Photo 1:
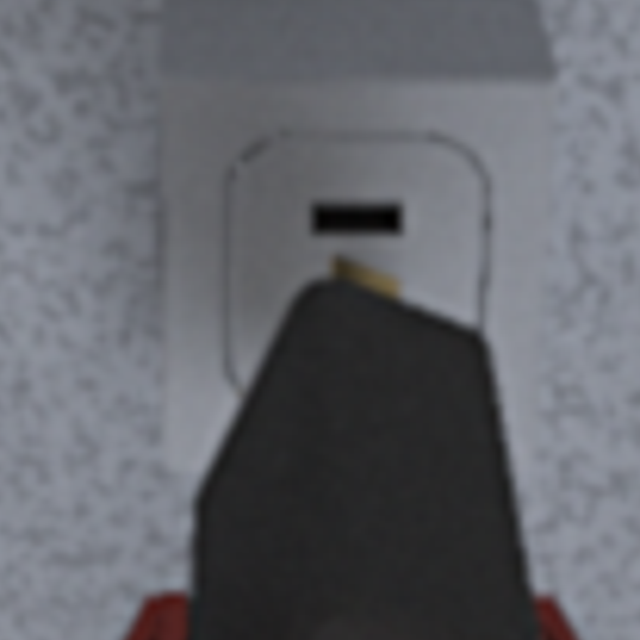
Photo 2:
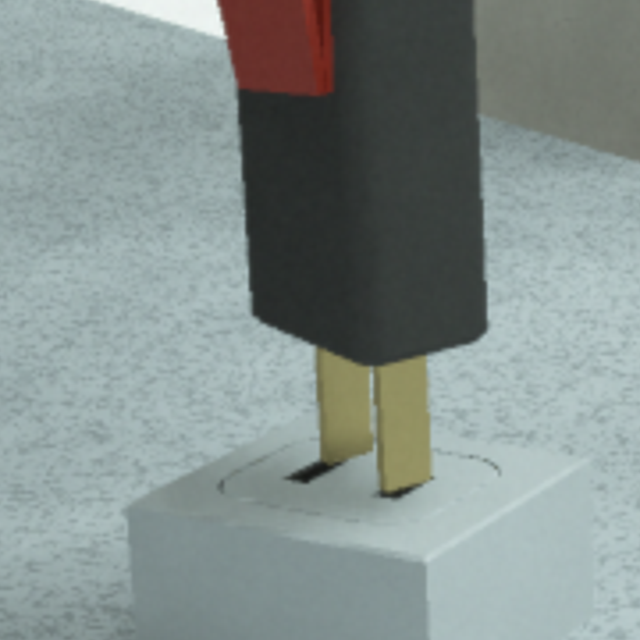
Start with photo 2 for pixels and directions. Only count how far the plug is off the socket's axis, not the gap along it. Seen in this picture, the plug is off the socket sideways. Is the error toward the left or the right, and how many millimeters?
Toward the right, 1.9 mm

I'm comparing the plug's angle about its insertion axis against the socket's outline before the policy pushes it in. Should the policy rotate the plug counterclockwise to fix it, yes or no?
Yes.

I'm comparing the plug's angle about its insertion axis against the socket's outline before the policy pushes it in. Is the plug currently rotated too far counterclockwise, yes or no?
No.

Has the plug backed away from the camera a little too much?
No

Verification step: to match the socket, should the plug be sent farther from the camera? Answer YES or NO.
YES

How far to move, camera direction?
3.7 mm away from the camera.
